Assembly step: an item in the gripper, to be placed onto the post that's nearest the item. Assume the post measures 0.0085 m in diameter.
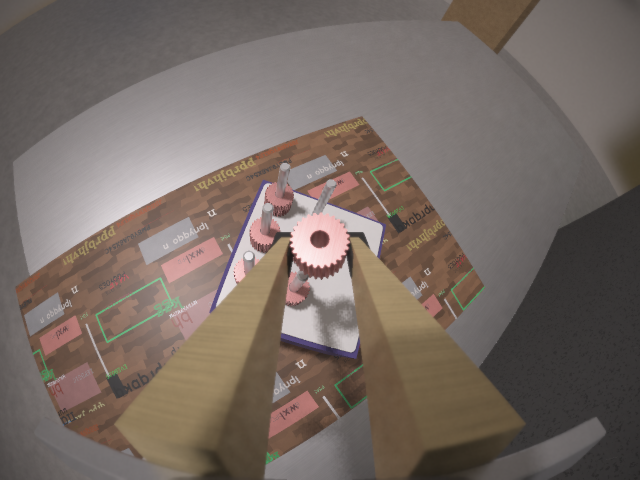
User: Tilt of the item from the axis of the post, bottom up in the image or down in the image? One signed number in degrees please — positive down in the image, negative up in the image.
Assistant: 1
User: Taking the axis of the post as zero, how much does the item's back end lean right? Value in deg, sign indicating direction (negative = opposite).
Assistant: -13
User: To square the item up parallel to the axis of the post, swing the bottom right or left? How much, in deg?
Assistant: Left, 13 deg
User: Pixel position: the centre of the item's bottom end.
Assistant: (319, 254)
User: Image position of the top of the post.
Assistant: (303, 274)
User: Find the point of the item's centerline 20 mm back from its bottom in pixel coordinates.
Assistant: (319, 241)
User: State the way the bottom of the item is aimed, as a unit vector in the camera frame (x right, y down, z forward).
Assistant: [0.00, 0.37, 0.93]
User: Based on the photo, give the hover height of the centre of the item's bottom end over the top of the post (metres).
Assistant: 0.0473 m
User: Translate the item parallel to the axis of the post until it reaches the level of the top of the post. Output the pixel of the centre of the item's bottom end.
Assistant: (304, 274)
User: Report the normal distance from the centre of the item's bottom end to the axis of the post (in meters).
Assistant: 0.0008 m
